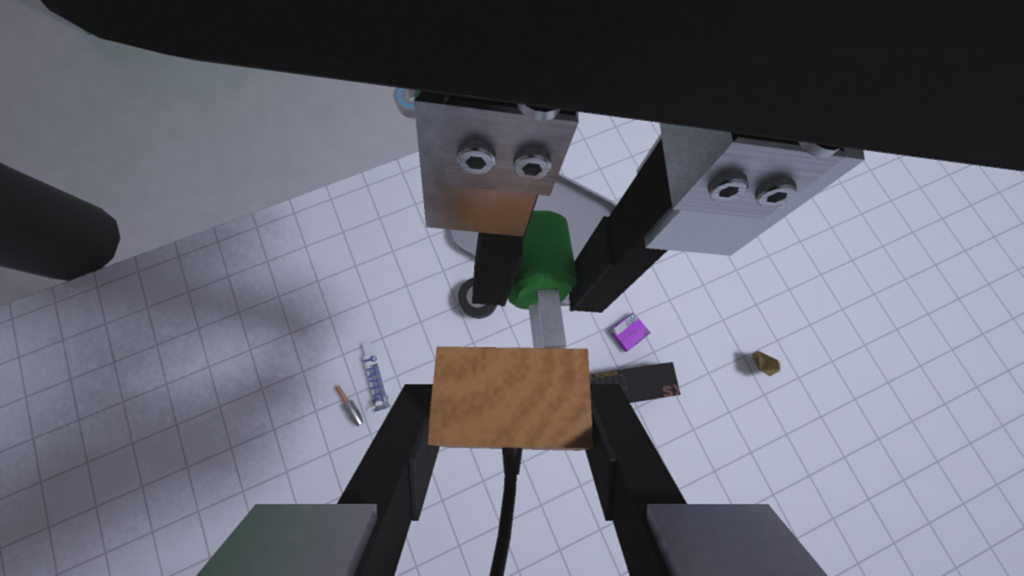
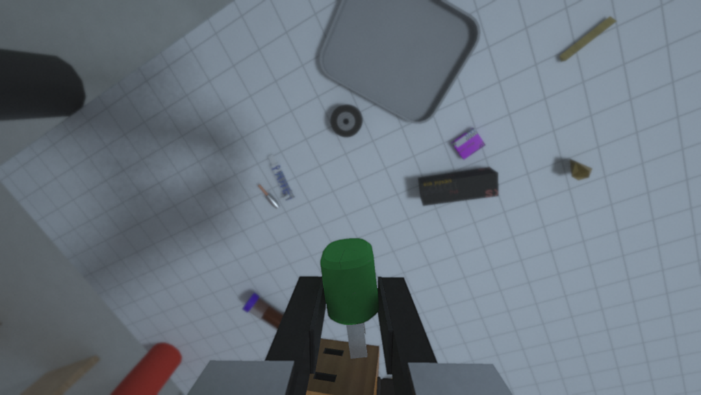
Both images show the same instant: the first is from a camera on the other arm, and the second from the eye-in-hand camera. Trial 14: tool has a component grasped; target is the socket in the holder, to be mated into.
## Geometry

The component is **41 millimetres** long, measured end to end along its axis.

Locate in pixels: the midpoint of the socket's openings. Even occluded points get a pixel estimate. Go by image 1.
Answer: (514, 359)
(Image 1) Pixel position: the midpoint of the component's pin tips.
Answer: (549, 353)
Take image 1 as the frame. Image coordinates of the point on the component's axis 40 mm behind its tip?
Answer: (533, 232)
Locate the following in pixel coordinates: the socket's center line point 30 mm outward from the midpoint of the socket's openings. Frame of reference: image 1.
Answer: (516, 260)
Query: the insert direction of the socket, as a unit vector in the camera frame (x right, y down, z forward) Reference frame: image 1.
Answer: [-0.02, 0.92, -0.39]
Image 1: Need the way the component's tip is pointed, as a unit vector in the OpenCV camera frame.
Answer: [0.10, 0.93, -0.36]
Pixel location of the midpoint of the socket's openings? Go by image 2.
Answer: (329, 363)
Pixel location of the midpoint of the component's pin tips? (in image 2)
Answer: (358, 345)
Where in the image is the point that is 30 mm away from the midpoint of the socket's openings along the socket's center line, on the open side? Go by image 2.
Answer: (329, 291)
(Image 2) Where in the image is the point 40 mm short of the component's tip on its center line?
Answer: (346, 251)
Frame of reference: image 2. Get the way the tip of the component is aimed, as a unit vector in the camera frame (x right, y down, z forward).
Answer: [0.12, 0.98, 0.19]
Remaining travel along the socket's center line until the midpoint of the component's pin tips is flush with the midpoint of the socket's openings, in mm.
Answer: 3.8 mm
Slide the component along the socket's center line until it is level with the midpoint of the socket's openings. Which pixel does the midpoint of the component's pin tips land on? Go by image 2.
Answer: (358, 353)
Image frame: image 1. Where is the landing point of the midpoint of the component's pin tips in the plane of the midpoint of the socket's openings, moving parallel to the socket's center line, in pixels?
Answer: (550, 366)
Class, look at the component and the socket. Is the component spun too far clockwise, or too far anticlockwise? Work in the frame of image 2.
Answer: anticlockwise
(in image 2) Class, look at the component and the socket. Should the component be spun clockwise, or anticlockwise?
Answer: clockwise
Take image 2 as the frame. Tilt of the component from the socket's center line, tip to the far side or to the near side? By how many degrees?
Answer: 0 degrees
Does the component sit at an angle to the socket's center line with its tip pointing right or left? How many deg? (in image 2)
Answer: right, 7 degrees
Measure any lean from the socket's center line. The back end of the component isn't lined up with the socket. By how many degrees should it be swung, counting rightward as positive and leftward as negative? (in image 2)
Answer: +7°
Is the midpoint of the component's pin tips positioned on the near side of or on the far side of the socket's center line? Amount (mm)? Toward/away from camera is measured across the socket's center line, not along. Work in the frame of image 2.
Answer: far side, 5.2 mm
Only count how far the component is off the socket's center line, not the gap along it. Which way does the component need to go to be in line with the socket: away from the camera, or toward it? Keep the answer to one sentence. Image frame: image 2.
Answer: It needs to go toward the camera.
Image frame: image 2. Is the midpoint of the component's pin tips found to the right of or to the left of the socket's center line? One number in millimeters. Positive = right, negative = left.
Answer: 11.4
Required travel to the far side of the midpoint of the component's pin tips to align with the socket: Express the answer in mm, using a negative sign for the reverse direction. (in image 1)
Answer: -7.6
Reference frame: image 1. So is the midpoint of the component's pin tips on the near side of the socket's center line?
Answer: no
